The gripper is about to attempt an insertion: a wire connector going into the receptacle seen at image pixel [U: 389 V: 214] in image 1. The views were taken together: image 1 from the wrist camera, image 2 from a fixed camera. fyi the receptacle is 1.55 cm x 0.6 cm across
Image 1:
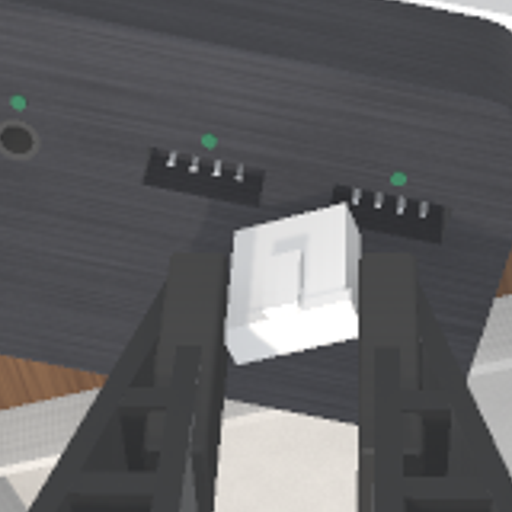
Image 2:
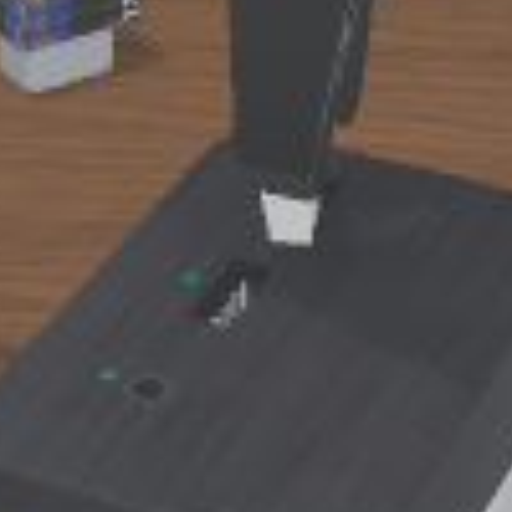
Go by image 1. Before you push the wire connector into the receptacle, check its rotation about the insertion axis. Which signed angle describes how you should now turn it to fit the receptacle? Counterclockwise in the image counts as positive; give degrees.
-30°
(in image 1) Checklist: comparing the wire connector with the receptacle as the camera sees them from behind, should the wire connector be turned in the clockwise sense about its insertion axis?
Yes
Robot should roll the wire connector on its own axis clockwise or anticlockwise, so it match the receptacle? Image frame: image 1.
clockwise
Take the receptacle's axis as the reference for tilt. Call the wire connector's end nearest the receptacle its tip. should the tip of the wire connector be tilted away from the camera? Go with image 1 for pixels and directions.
yes
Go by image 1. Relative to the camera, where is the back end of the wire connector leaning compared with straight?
Away from the camera
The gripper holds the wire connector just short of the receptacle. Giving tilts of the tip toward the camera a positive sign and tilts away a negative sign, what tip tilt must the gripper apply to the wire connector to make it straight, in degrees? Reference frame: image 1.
-5°
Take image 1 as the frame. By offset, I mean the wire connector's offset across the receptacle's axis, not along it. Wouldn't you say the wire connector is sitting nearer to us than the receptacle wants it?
No
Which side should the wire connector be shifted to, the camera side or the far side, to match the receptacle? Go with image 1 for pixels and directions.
The camera side, 0.8 mm.
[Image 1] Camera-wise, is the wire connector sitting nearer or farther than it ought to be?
farther
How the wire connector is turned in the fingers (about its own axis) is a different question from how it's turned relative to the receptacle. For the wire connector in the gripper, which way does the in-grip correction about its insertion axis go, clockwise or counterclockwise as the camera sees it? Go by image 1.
clockwise
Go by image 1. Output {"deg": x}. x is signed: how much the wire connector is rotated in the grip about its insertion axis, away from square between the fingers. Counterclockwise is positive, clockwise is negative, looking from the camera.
{"deg": 19}
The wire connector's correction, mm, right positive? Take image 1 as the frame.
11.5 mm
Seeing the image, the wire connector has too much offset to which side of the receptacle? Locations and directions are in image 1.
The left
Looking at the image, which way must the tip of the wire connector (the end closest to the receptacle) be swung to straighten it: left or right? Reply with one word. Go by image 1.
right
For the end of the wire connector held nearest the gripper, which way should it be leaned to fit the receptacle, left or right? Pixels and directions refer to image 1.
left
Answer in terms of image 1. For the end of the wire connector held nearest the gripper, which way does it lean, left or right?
right
